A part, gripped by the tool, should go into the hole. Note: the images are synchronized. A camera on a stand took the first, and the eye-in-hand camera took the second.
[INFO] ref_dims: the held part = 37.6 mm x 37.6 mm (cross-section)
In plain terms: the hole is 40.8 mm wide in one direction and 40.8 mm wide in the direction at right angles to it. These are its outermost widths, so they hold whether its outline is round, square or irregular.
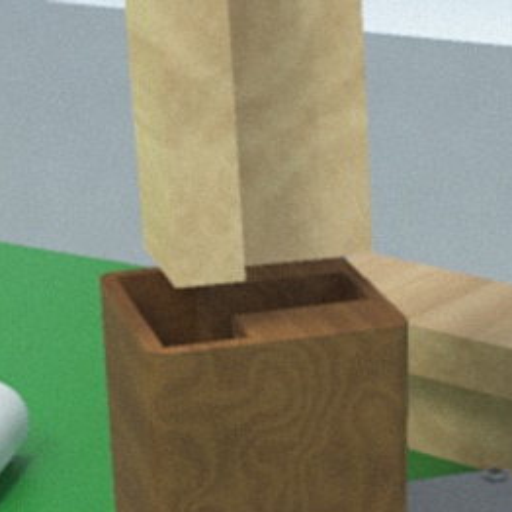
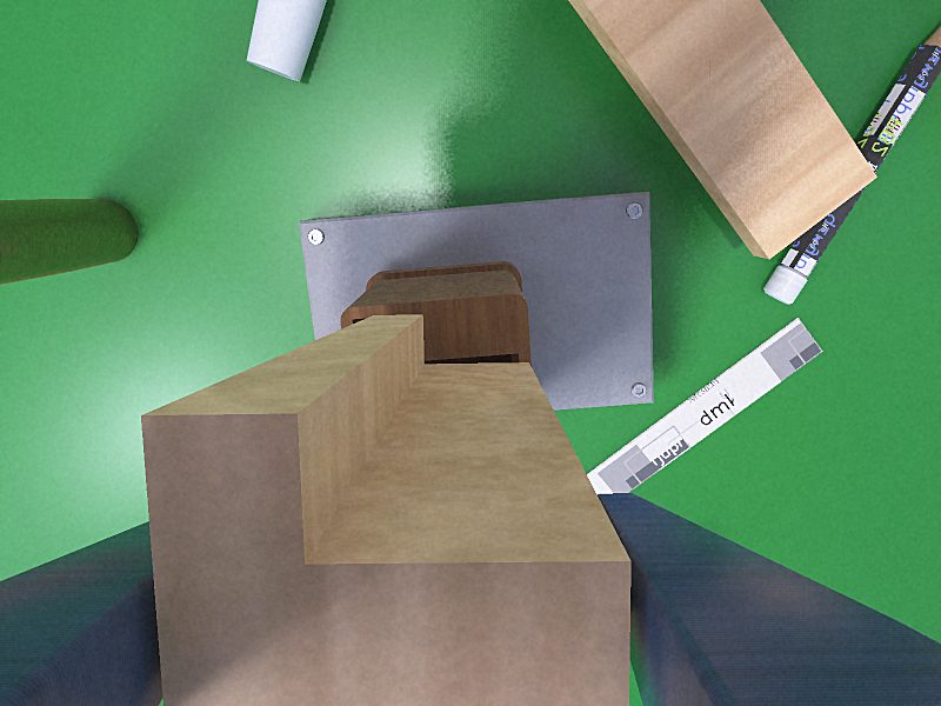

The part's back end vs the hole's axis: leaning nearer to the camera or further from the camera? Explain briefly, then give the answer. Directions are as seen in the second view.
If it were straight, the part would be seen about 17° from end-on
It's seen about 11° from end-on
Its back end leans 17 - 11 = 6° nearer to the camera, so its tip points further from the camera
So: nearer
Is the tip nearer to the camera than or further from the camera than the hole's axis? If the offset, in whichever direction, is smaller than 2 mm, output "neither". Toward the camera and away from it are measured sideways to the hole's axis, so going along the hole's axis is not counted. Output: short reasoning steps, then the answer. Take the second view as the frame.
The second view: tip at (452, 390), hole at (441, 391)
The first view: tip at (262, 256), hole at (248, 297)
Let g be the gap along the axis, d the offset away from the second view's camera, and s the offset to the right in the second view
s ≈ 2.8 mm
In the second view it looks -0.6 mm out along the axis: 0.29 g + 0.96 d - 0.03 s = -0.6
In the first view it looks 7.3 mm out along the axis: 0.95 g - 0.32 d + 0.01 s = 7.3
Solving: g = 6.8 mm, d = -2.6 mm
So: nearer
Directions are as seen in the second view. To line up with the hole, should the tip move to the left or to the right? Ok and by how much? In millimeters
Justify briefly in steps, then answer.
Tip at (452, 390), hole at (441, 391)
Gap along the axis ≈ 6.8 mm
Pushed straight in, it lands at (453, 383)
Its miss has a component of 11.0 px to the right
Scale that way ≈ 3.92 px/mm
Offset = 11.0 / 3.92 = 2.8 mm
So: left, 2.8 mm
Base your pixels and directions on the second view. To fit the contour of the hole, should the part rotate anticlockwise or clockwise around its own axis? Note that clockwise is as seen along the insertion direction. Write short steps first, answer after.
Across its tip, its midline runs from (375, 391) to (529, 389)
Matched to the hole, that would run from (376, 396) to (529, 385)
So it's rolled about 4° clockwise
So: anticlockwise
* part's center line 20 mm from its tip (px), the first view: (255, 144)
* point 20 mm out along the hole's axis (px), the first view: (244, 189)
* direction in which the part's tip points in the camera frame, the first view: [0.06, 0.94, 0.35]
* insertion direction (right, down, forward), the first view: [0.03, 0.90, 0.44]
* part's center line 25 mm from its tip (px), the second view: (447, 412)
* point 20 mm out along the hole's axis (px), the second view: (436, 416)
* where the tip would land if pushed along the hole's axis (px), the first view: (263, 292)
